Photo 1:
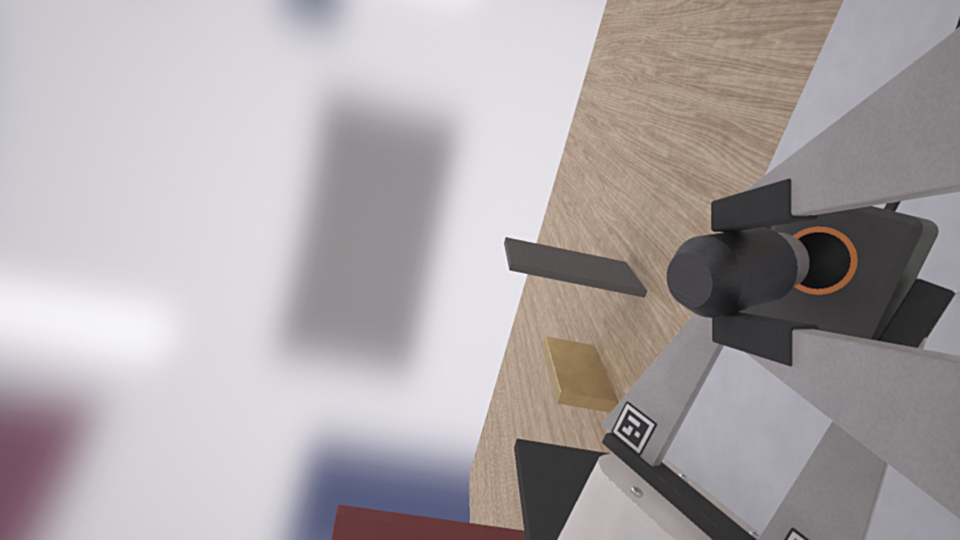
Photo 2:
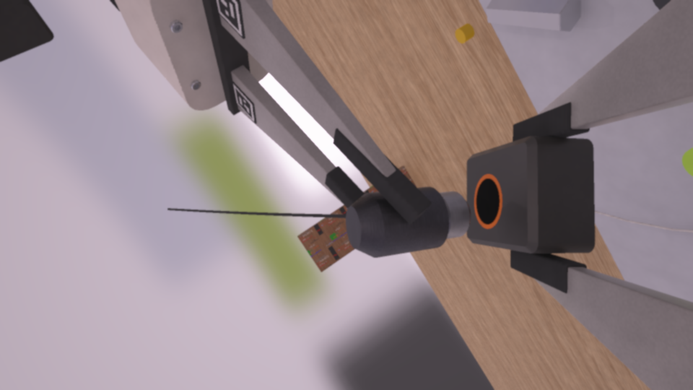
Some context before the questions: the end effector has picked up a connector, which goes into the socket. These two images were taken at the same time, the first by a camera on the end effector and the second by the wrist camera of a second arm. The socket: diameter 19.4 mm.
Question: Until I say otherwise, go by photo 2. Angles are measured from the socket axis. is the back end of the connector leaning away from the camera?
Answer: no
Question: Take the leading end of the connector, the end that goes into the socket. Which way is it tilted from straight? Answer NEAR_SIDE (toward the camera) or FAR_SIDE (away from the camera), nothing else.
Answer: FAR_SIDE
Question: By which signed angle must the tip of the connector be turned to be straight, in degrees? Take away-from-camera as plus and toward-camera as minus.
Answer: -11°
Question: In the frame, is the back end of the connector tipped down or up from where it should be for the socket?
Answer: down
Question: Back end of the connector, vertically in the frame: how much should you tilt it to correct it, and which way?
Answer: 7°, up
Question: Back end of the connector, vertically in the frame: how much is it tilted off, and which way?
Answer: 7°, down
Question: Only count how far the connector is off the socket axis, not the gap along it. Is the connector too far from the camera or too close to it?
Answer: Too close to the camera, by 1.8 mm.
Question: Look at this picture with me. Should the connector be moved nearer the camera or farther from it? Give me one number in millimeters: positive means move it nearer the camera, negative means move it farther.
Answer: -1.8 mm
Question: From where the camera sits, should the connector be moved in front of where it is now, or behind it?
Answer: behind
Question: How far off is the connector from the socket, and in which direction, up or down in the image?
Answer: 5.1 mm down
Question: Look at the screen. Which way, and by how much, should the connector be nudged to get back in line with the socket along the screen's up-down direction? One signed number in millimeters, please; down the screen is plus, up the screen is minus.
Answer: -5.1 mm
